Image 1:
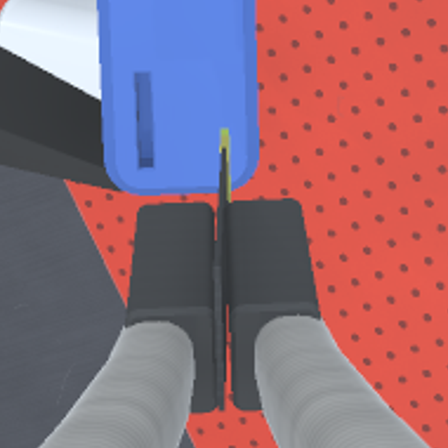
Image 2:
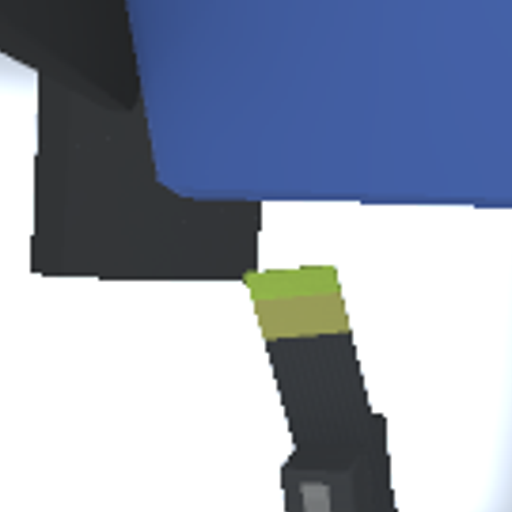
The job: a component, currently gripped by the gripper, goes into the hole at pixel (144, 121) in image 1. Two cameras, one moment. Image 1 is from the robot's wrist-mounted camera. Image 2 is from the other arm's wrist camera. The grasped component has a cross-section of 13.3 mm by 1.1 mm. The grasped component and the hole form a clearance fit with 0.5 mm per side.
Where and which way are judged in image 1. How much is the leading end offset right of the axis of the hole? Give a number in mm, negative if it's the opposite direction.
11.6
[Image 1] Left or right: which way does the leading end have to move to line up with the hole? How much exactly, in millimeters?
11.6 mm left
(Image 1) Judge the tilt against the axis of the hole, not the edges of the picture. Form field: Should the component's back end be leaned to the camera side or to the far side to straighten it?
The back end should be leaned 8° to the far side.
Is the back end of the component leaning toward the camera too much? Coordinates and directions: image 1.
Yes
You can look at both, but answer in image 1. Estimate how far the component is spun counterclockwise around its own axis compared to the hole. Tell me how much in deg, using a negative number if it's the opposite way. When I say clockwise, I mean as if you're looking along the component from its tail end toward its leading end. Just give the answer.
0
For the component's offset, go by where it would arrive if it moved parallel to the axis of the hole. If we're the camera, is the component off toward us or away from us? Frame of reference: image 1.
away from us
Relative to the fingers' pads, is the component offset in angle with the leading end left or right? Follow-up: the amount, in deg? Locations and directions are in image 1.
2° right
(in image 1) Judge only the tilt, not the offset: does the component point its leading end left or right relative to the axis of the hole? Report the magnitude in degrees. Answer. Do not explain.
2° right
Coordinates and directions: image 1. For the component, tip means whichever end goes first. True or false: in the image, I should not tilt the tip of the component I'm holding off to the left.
False
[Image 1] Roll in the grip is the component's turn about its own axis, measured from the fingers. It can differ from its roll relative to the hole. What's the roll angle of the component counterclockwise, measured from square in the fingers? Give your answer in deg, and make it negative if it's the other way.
0
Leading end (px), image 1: (226, 178)
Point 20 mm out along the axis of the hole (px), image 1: (137, 179)
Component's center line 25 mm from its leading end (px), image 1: (223, 238)
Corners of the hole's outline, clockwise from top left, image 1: (135, 74), (149, 73), (153, 168), (139, 168)
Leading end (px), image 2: (289, 268)
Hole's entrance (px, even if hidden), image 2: (258, 188)
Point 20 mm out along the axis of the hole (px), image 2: (279, 333)
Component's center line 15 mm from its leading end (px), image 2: (315, 365)
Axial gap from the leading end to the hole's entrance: 15.5 mm
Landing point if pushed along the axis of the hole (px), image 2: (274, 161)
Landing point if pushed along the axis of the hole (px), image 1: (224, 133)
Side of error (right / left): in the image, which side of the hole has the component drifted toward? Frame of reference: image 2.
Right
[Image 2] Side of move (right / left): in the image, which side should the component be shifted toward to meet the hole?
Left
